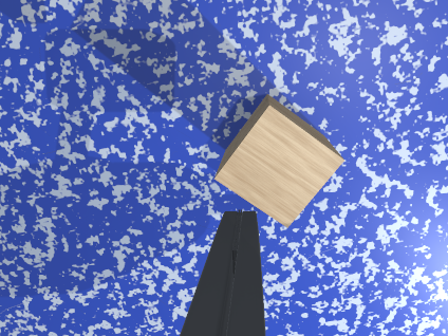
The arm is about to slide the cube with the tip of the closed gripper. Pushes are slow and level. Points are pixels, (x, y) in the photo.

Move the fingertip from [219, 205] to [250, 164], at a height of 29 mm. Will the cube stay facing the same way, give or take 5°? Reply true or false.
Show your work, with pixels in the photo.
In the photo, it goes mostly up.
The center of mass is at [276, 154]. Projected to the push's height, it's at [277, 158].
The push's line passes left of the center of mass.
Pushing up, left of the center of mass, turns it clockwise.
Answer: false
